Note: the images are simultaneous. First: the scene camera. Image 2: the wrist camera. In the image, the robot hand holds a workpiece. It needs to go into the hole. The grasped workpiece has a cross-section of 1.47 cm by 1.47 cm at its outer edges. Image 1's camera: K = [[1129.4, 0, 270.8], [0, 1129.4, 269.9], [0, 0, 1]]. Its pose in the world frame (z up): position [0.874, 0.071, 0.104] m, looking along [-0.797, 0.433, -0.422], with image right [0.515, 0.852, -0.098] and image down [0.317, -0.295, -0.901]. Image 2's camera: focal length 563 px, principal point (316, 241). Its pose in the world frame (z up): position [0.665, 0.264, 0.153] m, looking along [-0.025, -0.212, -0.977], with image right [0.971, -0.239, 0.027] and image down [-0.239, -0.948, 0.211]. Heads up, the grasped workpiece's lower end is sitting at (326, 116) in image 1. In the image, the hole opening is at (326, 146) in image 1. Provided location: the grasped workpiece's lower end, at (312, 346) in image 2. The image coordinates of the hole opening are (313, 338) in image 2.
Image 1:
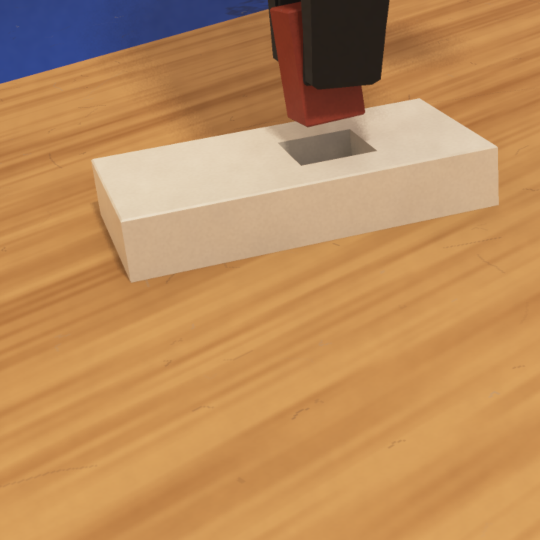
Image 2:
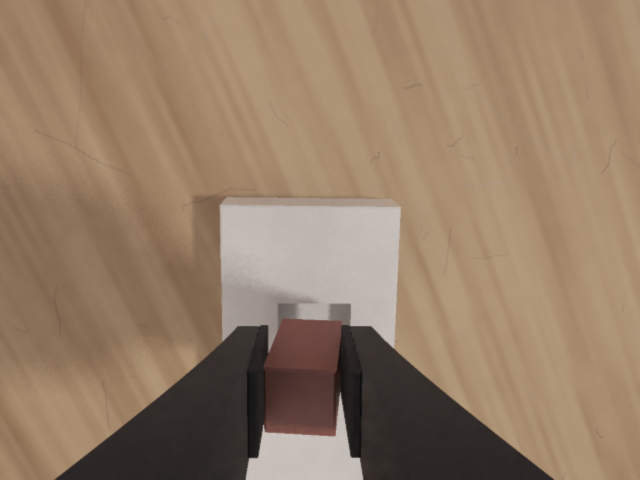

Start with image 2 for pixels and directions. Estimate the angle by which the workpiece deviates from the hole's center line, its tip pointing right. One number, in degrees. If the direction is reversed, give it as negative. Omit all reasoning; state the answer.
7
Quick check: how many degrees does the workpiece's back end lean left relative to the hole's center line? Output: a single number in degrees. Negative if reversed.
7
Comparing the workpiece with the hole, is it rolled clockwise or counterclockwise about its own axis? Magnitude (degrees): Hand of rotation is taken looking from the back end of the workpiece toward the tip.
1° counterclockwise
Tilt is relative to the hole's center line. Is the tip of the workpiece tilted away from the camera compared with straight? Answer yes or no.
no
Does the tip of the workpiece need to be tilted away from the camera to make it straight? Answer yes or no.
yes
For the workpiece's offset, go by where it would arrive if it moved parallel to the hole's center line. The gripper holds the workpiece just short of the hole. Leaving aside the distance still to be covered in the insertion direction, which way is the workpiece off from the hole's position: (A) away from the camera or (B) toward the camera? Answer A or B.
B
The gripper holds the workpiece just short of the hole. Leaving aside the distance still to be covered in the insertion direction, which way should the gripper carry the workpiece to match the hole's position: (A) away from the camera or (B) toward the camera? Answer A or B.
A
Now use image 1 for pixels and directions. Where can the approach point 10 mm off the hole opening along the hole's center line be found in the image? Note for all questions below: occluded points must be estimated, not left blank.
(323, 106)
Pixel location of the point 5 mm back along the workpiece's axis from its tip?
(322, 96)
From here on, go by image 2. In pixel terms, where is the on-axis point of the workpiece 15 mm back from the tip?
(305, 375)
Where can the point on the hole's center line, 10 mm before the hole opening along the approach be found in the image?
(314, 353)
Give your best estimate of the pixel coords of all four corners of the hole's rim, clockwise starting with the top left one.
(277, 303), (351, 303), (349, 372), (277, 372)
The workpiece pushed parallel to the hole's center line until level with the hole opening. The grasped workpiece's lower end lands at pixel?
(312, 335)
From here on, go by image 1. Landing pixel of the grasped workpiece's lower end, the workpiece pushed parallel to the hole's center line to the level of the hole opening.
(328, 145)
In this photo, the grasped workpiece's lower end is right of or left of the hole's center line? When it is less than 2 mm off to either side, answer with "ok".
ok
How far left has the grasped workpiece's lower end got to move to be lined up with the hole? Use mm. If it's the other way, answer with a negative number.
0.5
